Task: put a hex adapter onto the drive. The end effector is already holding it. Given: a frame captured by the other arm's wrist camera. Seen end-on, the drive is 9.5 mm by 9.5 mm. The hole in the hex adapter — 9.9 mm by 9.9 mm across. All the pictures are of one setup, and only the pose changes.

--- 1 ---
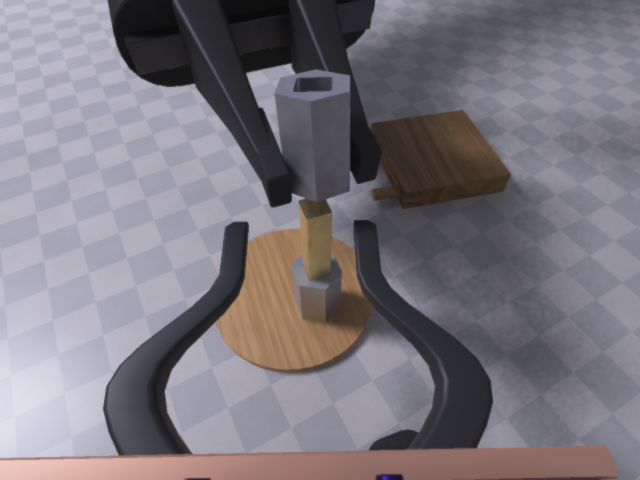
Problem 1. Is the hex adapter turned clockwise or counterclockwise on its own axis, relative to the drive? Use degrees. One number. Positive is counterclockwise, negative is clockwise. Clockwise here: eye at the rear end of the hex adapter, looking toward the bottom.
-23

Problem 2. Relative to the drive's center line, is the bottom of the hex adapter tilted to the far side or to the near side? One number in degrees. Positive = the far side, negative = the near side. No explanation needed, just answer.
-11

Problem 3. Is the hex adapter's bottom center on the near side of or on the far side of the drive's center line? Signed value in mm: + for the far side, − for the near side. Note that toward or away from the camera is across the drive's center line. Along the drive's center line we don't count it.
-4.3

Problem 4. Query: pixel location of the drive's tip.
[314, 206]

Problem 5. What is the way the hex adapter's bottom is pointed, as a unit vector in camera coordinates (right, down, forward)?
[0.05, 0.75, 0.66]

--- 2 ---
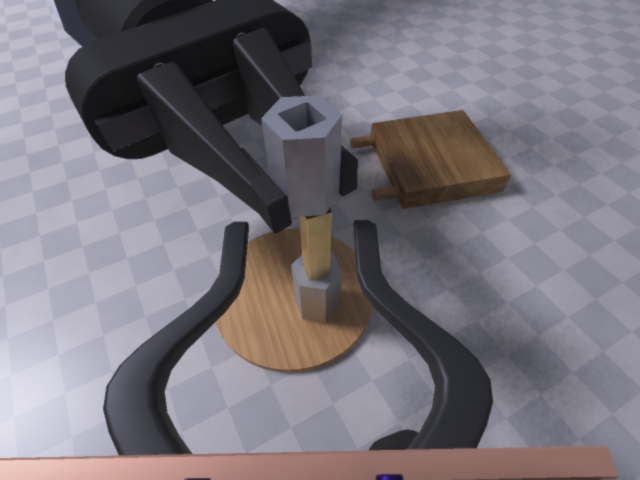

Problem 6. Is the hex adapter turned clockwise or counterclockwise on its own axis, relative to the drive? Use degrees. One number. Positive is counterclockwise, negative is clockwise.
14

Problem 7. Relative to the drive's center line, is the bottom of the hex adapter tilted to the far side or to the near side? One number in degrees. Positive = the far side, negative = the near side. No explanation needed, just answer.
0

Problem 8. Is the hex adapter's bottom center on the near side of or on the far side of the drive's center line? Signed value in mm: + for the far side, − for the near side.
-2.0

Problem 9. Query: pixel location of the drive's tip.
[314, 206]

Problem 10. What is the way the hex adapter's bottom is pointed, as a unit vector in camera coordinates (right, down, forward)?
[0.01, 0.61, 0.79]

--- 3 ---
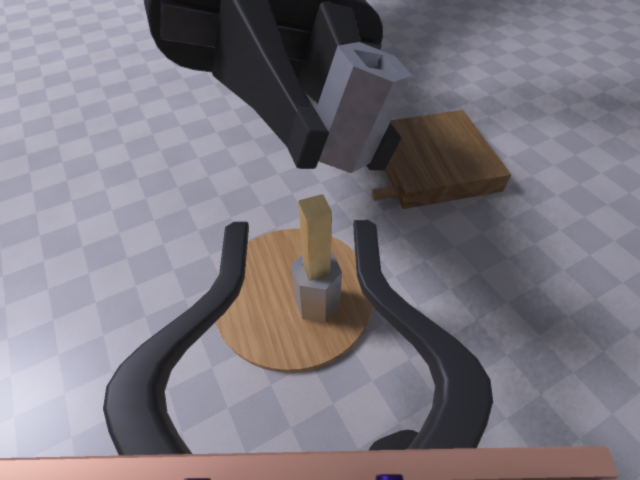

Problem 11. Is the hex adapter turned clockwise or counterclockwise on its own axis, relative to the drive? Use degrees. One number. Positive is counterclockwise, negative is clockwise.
0

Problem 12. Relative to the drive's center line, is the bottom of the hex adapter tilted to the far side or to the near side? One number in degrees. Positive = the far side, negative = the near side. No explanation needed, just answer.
-7

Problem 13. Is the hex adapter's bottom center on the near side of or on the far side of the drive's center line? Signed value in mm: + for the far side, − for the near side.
6.8

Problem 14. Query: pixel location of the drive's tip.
[314, 206]

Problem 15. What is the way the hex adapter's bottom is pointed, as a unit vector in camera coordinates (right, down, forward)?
[-0.30, 0.66, 0.68]

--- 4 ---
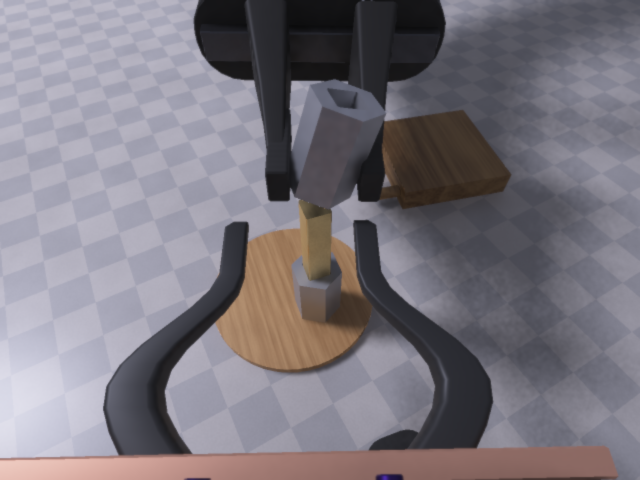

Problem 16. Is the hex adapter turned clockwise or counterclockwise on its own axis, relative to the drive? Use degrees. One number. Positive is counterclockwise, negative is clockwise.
-3

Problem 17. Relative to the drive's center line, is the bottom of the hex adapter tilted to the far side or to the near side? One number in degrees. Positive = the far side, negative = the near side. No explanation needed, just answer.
-7

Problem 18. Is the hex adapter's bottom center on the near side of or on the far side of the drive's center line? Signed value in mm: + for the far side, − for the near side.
-3.1

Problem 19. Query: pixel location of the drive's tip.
[314, 206]

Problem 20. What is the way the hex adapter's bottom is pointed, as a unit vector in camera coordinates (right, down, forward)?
[-0.27, 0.68, 0.68]

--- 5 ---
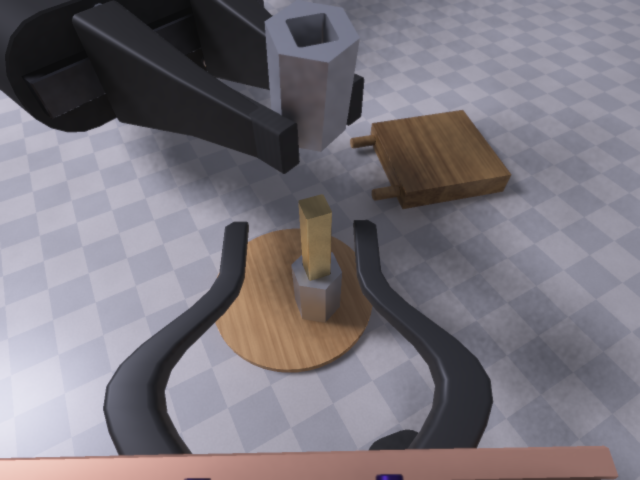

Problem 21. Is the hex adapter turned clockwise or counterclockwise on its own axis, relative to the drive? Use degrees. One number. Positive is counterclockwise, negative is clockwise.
0

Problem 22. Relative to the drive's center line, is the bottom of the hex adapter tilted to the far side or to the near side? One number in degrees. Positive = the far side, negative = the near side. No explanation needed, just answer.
11

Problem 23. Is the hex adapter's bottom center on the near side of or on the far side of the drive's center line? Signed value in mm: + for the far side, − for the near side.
3.9

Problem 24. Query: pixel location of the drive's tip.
[314, 206]

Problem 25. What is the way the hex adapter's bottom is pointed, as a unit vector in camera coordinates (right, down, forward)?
[-0.05, 0.44, 0.89]

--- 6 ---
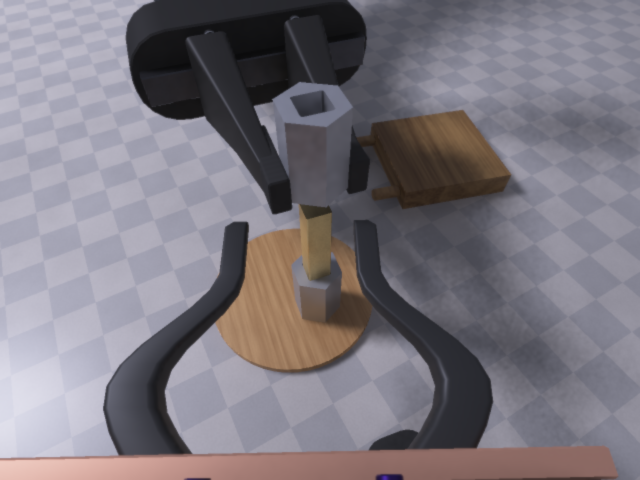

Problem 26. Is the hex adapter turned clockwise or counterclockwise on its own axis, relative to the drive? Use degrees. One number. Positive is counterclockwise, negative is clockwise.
0

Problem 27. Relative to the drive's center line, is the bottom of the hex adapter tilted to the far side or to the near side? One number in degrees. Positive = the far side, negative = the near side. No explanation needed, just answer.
0

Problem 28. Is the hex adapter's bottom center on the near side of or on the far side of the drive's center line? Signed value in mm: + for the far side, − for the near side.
0.0

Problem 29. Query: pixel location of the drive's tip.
[314, 206]

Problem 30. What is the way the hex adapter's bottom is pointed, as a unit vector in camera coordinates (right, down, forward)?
[0.01, 0.61, 0.79]

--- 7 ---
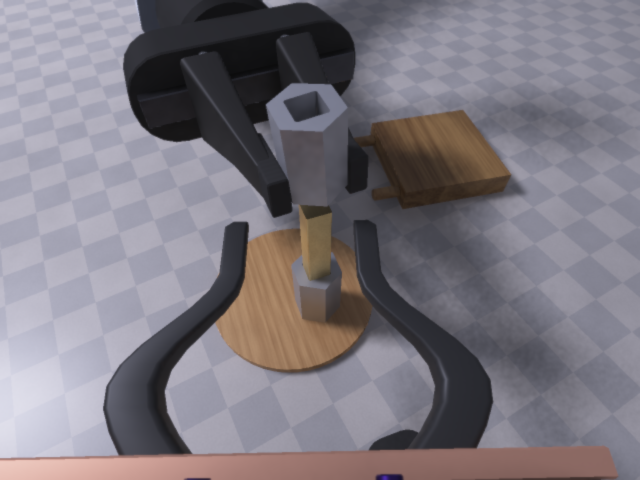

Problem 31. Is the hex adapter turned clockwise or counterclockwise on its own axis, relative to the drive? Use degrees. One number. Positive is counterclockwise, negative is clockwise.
3

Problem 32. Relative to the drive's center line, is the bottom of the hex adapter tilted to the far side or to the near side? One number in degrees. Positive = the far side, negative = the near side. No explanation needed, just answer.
4

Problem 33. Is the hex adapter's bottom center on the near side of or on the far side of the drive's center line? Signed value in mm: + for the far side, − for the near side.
0.1

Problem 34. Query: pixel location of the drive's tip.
[314, 206]

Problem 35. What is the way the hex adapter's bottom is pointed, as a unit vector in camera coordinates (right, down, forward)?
[0.05, 0.55, 0.83]

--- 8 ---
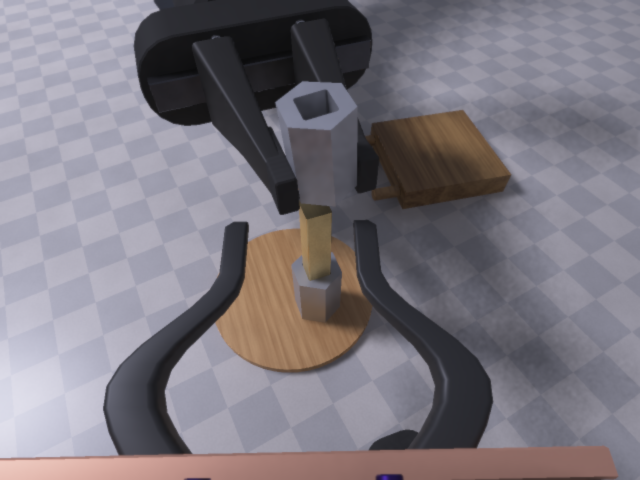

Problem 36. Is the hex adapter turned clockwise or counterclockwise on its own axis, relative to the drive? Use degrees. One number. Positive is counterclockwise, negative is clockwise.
0

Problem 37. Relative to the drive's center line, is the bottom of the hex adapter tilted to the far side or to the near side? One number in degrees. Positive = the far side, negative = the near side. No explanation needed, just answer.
4

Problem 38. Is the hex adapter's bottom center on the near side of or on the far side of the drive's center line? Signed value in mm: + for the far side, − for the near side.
-0.6

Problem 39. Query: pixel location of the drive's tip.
[314, 206]

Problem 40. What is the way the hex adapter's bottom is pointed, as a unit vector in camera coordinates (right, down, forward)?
[0.07, 0.56, 0.83]
